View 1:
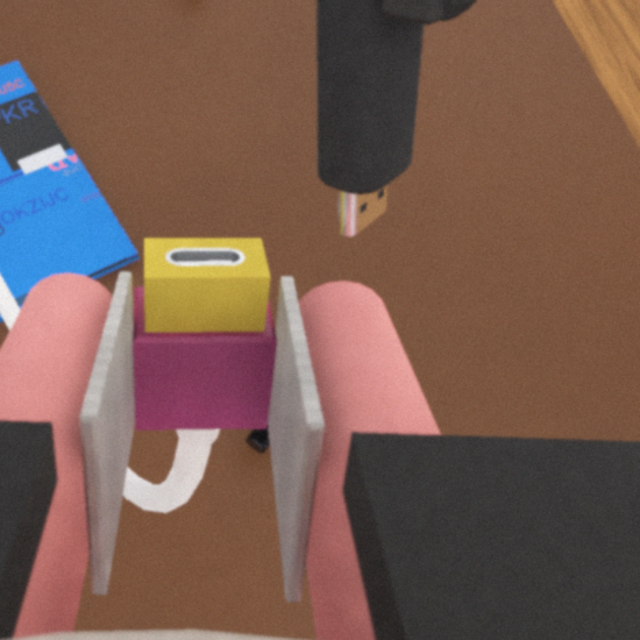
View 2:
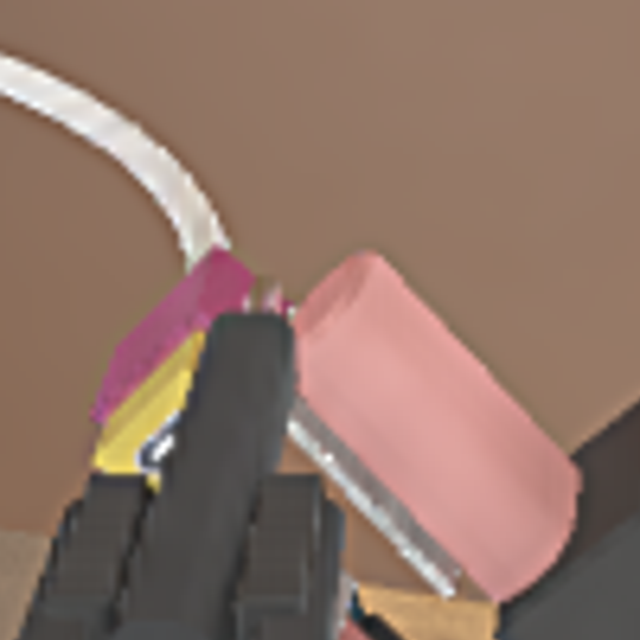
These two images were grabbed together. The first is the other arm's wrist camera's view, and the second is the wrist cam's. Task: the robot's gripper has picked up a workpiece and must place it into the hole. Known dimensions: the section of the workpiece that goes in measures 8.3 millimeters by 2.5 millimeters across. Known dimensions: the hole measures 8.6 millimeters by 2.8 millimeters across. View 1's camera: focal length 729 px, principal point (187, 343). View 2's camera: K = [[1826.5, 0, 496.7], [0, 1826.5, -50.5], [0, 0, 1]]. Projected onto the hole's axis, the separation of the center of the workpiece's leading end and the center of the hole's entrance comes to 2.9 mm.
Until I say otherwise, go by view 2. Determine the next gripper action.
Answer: Swing the workpiece's tail end 9° toward the camera, pivoting on its tip. Roll it 43° clockwise, as seen from its tail end. Move the workpiece 5.7 mm left and 19.1 mm away from the camera. Then slide it straight in.

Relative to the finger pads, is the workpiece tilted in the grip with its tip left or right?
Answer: Right

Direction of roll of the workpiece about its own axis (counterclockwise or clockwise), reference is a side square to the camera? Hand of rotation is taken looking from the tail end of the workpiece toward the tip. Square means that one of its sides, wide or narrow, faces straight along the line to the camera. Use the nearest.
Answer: Counterclockwise
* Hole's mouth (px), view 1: (205, 257)
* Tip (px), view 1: (362, 221)
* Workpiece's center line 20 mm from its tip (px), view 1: (369, 60)
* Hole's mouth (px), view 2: (171, 441)
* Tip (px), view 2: (267, 308)
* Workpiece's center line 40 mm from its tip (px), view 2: (178, 620)
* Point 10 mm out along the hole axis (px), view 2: (154, 499)
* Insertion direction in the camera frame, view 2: [0.00, -0.30, 0.95]
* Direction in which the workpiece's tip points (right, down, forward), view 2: [0.06, -0.43, 0.90]
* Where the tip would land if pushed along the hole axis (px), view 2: (270, 294)
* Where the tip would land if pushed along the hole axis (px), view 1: (358, 241)

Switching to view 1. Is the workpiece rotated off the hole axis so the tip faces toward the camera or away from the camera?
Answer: Away

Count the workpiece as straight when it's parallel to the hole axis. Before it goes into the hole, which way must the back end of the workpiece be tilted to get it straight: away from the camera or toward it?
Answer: The back end must be tilted 5° away from the camera.

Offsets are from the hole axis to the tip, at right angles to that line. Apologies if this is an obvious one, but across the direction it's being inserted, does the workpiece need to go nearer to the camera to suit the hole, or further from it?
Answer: nearer

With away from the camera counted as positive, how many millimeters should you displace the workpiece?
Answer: -7.4 mm

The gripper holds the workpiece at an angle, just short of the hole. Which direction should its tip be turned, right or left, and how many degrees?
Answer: Left, 8 degrees

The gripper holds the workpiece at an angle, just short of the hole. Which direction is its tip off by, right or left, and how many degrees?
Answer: Right, 8 degrees
